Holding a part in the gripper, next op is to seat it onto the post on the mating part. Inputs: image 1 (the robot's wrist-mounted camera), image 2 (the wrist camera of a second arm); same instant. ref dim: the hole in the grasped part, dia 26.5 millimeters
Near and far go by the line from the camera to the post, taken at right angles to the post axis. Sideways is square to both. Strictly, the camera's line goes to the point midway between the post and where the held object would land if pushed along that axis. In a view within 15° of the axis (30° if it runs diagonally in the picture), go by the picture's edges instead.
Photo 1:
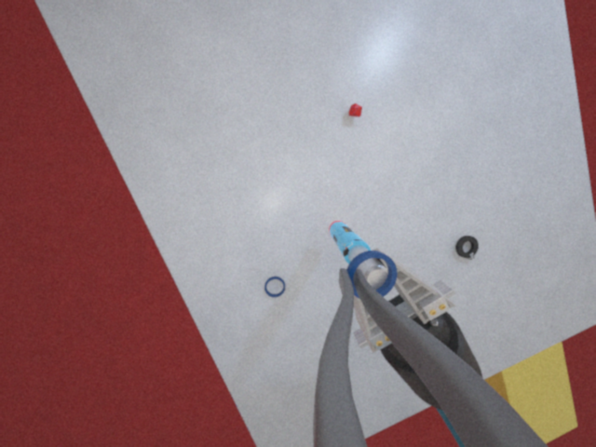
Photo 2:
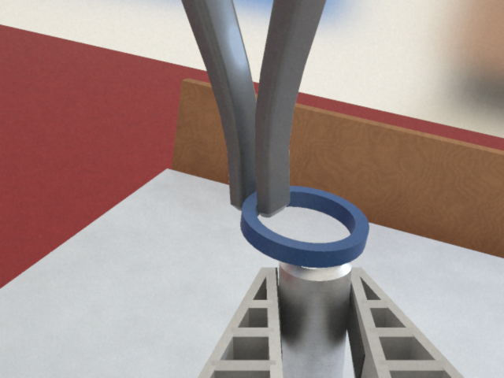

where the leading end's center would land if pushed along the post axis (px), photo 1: [368, 272]
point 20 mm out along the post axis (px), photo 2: [319, 181]
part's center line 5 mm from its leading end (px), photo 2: [305, 215]
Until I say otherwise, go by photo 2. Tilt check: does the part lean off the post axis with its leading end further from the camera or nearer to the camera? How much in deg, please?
further, 4 degrees
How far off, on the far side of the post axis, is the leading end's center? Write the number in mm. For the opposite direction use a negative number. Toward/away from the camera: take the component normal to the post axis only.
8
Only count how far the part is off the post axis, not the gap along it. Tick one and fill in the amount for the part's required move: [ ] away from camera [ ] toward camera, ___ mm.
Toward camera, 8 mm
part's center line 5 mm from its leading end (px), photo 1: [373, 277]
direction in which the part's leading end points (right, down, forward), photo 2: [-0.11, 0.88, 0.45]
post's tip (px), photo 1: [378, 279]
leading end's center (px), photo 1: [369, 274]
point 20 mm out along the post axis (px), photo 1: [390, 295]
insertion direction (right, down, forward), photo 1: [0.01, -0.20, 0.98]
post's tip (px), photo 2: [315, 254]
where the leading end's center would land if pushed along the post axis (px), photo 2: [302, 239]
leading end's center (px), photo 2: [302, 231]
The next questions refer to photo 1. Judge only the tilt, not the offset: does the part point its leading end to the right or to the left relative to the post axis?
left
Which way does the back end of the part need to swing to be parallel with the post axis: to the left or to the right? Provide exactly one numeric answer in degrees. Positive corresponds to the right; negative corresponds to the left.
-6
